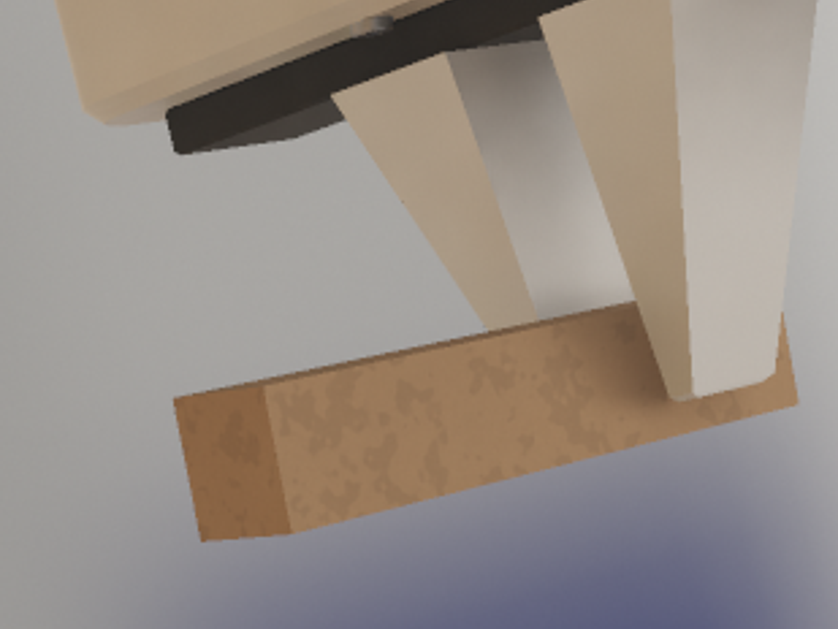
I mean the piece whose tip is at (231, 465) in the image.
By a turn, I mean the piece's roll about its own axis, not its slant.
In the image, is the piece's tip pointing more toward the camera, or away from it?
Toward
